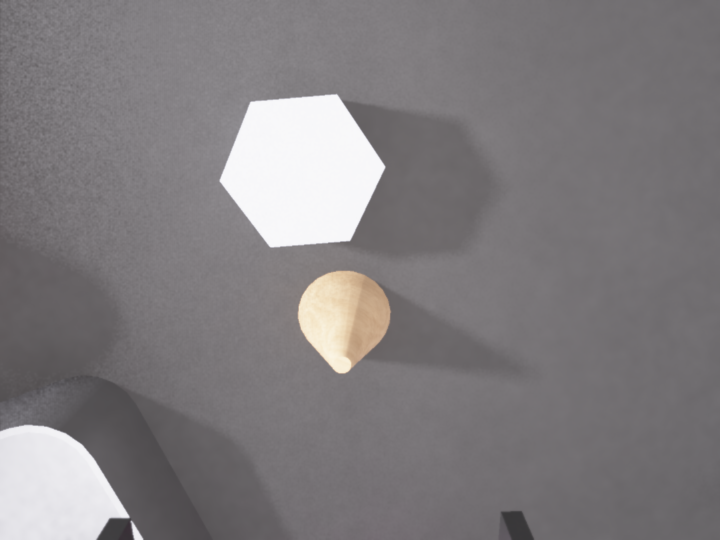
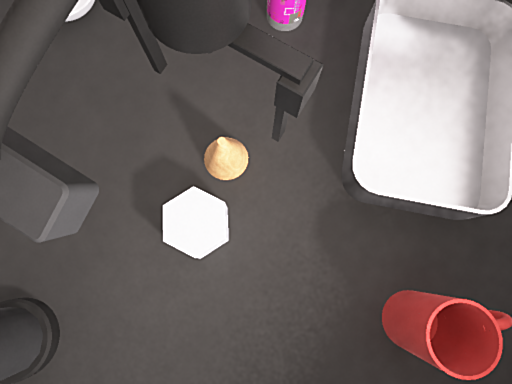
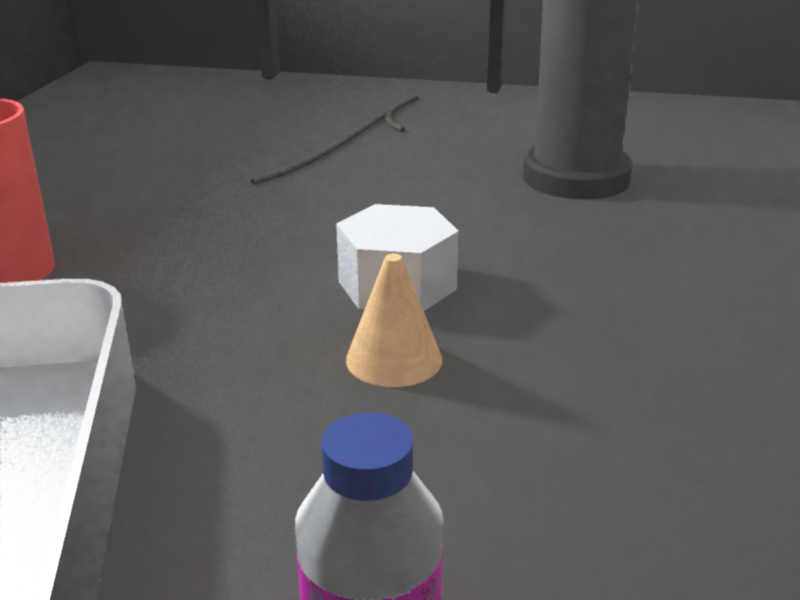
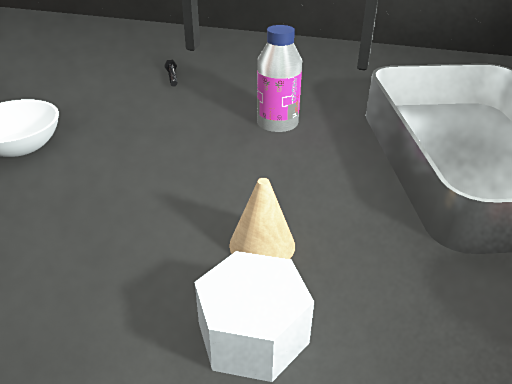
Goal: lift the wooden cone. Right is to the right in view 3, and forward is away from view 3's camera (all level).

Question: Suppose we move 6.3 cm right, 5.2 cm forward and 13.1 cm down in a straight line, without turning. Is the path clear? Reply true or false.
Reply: false
